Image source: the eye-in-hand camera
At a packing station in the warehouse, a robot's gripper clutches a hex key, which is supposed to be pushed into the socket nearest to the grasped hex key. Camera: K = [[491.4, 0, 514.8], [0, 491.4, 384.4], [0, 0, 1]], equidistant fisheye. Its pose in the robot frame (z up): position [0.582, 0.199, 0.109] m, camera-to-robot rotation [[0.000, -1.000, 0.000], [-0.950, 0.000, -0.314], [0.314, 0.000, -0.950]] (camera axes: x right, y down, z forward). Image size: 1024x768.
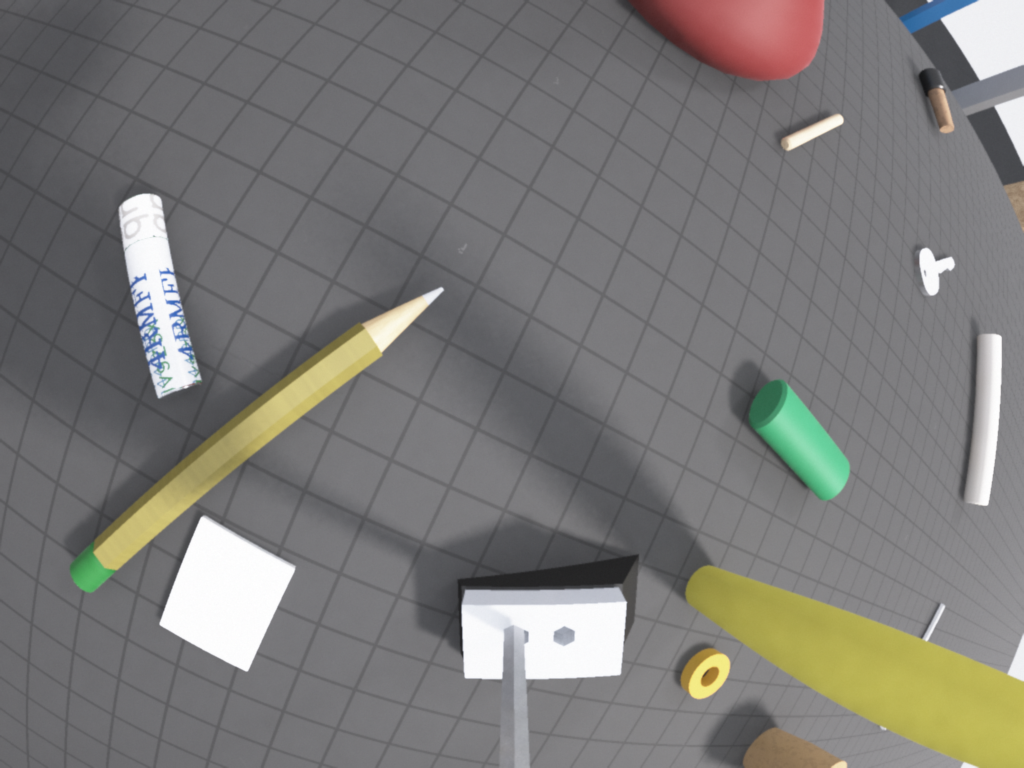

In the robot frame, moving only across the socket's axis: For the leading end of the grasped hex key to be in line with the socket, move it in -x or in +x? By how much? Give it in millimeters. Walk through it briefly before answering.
Move right ≈ 0.9 mm, along [0.00, -0.95, 0.31]
Move away from the camera ≈ 2.0 mm, along [-1.00, 0.00, 0.00]
x: 0.9 × 0.0 + 2.0 × -1.0 = -2.0 mm
Answer: -x, 2.0 mm
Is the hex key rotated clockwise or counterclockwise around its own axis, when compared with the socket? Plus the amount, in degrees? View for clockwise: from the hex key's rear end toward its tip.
0°
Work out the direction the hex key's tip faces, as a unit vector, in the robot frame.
[0.06, -0.31, -0.95]
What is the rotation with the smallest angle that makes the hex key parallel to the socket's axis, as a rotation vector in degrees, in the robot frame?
[0, 3, -1]
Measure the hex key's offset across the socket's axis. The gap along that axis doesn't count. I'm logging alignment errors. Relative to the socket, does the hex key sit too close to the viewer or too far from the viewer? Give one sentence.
It sits too close to the viewer.
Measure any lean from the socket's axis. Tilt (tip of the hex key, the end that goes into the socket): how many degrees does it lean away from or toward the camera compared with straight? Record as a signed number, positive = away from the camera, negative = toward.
-3°
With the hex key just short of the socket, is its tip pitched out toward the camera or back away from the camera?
Out toward the camera
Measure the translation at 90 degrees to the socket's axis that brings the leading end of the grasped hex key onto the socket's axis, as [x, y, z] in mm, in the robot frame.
[-1.9, -0.9, 0.3]
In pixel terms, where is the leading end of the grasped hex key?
(513, 633)
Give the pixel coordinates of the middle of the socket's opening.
(518, 637)
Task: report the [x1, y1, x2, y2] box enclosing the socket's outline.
[506, 626, 529, 646]
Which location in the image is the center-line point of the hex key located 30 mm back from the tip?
(514, 725)
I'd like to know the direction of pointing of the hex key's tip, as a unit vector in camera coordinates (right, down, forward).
[0.00, -0.06, 1.00]
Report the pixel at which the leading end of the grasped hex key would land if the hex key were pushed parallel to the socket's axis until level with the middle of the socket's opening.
(513, 629)
